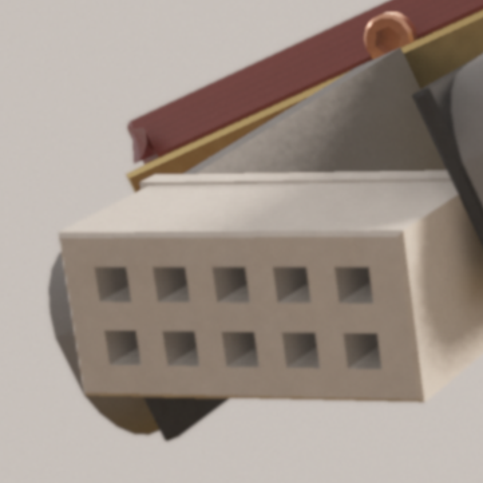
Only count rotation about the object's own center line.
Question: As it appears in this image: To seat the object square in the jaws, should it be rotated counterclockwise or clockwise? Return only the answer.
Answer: Counterclockwise

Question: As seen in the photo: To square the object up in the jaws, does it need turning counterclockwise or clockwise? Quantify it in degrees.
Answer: Counterclockwise, 20°

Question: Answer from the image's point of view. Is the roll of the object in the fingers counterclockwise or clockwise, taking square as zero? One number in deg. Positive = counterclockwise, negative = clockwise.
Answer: -20
